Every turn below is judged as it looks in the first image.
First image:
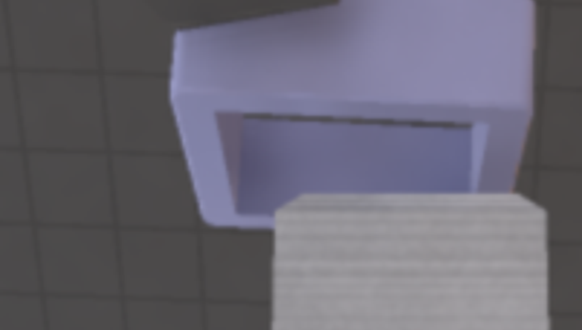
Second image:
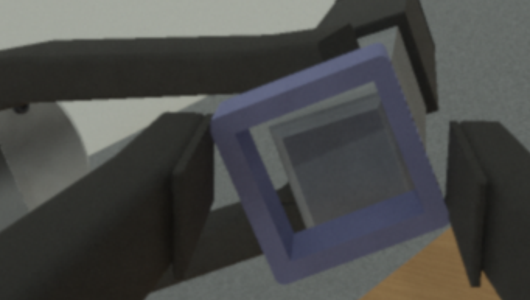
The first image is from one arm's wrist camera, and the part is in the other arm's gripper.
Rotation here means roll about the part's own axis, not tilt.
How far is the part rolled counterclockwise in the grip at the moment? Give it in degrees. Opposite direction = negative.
-23
